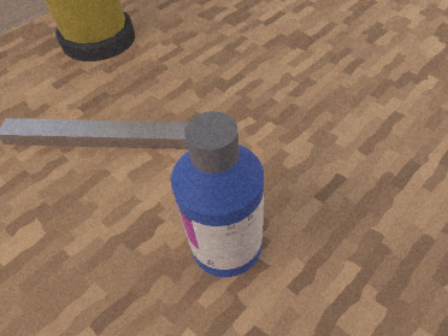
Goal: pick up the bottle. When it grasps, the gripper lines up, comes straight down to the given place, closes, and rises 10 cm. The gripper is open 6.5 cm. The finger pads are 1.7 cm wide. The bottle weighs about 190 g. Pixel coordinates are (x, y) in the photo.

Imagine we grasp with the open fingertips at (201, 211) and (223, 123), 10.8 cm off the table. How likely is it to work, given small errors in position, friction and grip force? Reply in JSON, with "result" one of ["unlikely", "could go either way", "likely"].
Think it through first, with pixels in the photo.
Way in: clear.
The fingers overlap it by 2.2 cm from their tips.
Width at the pads: 2.8 cm
Once gripped, the pads press on it about 20° from head-on.
Weight: about 190 g
Center of mass: (222, 208), 0.0 cm horizontally from the middle of where it's gripped
The pads can hold that.
Answer: {"result": "likely"}
